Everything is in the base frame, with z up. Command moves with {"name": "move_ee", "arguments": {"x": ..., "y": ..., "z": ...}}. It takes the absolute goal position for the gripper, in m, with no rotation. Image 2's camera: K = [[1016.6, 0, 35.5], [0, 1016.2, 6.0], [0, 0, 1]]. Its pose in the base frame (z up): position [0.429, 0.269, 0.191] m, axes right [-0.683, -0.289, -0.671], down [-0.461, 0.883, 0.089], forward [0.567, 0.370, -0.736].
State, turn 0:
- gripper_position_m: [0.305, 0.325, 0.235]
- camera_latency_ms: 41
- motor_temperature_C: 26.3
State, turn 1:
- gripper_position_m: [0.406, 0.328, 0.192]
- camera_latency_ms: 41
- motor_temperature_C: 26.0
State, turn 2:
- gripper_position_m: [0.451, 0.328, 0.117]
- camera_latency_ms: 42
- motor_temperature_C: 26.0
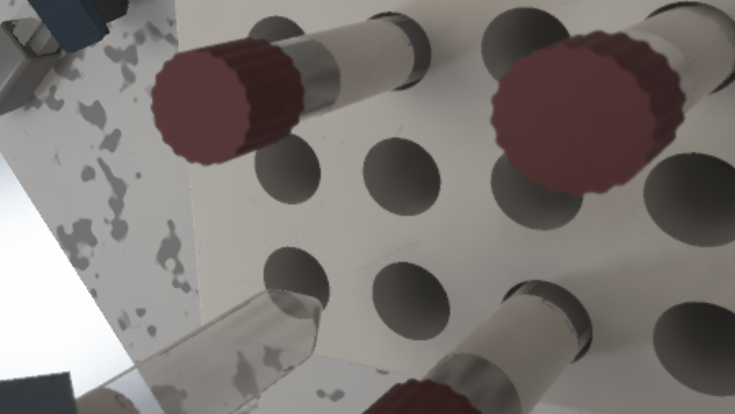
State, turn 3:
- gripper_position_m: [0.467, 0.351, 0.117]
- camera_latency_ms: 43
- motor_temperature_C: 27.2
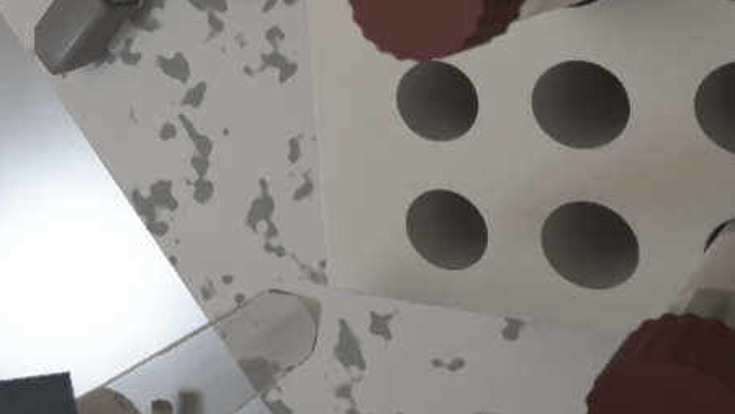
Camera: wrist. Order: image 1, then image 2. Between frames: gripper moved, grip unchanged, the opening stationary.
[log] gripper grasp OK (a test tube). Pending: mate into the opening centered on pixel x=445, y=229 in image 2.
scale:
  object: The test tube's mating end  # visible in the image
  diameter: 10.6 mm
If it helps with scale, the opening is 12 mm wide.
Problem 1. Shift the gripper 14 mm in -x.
{"name": "move_ee", "arguments": {"x": 0.453, "y": 0.351, "z": 0.117}}
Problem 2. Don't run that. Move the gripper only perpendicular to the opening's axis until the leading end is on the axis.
{"name": "move_ee", "arguments": {"x": 0.460, "y": 0.338, "z": 0.117}}
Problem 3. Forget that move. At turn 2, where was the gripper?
[0.451, 0.328, 0.117]
